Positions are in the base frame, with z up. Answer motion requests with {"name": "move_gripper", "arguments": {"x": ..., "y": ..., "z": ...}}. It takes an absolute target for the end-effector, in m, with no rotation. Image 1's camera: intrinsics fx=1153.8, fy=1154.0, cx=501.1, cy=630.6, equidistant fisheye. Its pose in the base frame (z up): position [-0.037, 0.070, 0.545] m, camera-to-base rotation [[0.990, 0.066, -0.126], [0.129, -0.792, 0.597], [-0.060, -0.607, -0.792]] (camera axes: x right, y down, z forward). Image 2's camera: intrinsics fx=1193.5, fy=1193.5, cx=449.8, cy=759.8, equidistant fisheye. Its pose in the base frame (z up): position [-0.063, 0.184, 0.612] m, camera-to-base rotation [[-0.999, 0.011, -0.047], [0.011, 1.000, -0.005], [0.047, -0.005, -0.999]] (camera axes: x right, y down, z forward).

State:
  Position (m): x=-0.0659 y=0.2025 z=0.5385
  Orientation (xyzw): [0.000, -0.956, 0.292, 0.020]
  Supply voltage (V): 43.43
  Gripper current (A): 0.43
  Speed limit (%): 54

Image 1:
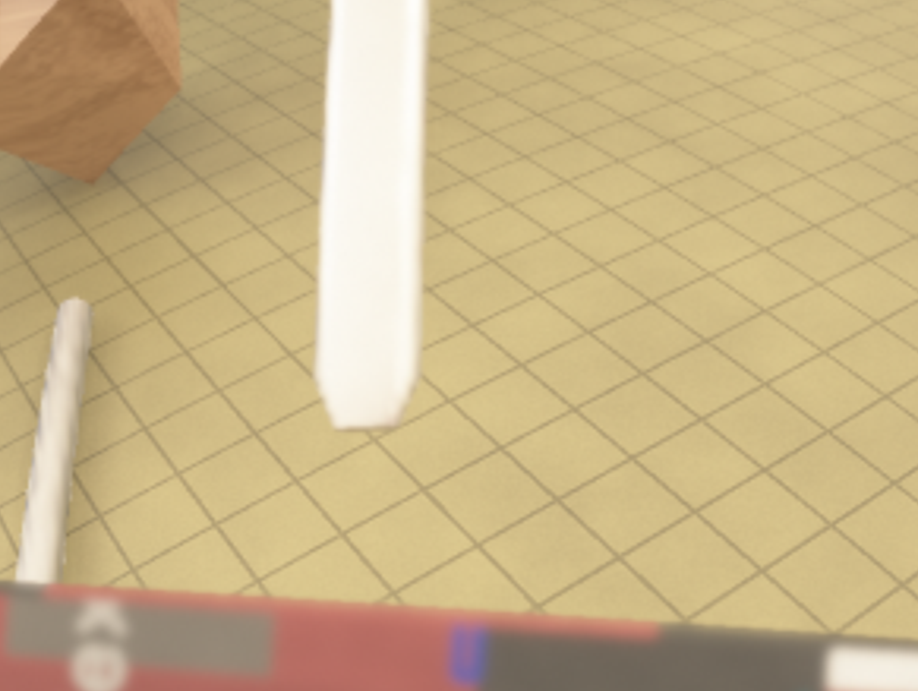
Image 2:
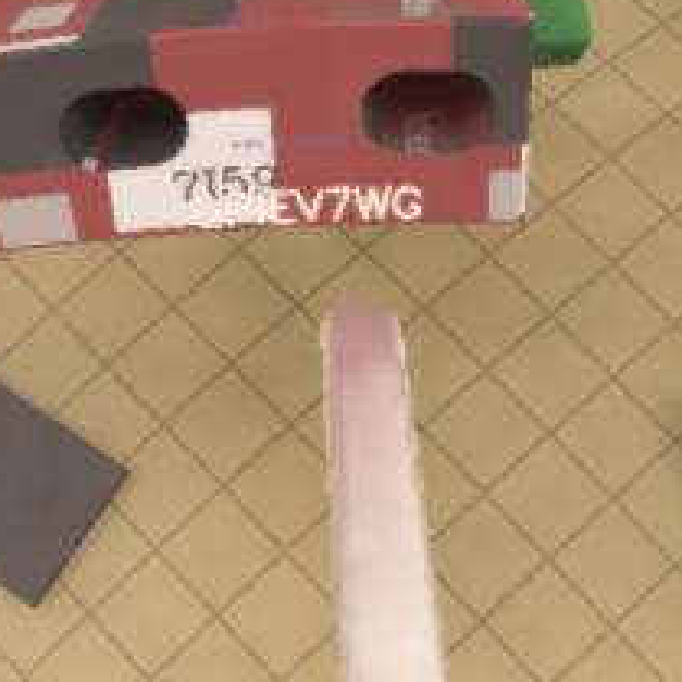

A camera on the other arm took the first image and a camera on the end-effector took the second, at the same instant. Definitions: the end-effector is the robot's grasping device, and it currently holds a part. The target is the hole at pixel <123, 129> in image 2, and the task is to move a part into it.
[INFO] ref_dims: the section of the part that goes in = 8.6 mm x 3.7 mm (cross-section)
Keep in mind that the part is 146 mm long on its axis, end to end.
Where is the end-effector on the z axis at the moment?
0.5385 m

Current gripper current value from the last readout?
0.43 A

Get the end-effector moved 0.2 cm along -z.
{"name": "move_gripper", "arguments": {"x": -0.0659, "y": 0.2025, "z": 0.5365}}
